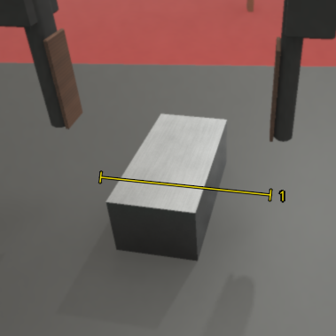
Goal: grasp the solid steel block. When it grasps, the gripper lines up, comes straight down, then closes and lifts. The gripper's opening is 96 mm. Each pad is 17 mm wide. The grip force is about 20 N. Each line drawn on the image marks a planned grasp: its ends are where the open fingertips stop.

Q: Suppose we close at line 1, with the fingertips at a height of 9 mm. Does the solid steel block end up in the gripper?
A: Yes.
